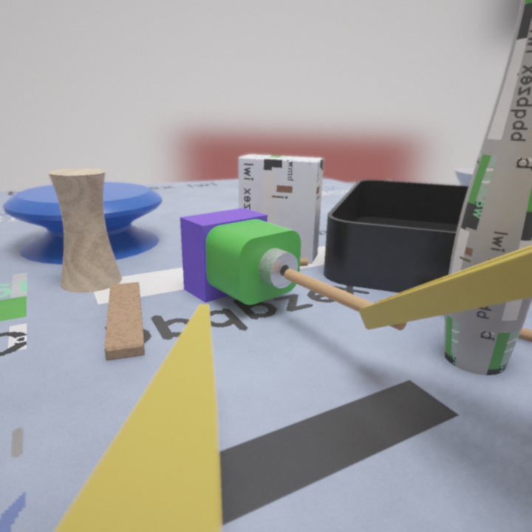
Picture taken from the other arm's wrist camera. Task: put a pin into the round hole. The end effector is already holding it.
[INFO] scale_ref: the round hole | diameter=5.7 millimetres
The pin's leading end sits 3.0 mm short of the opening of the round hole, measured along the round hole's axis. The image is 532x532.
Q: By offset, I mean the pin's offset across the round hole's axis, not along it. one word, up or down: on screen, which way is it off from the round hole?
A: down

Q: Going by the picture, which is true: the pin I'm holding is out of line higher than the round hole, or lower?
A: lower

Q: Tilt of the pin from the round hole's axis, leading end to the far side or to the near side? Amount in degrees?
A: far side, 8°

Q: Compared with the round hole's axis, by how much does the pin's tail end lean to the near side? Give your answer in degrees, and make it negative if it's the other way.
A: 8
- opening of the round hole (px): x=284, y=270
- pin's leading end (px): x=288, y=274
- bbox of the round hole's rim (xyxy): [280, 264, 289, 276]
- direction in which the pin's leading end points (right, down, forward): [-0.56, -0.24, 0.79]
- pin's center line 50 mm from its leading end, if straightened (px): x=381, y=312
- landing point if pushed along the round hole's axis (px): x=284, y=272
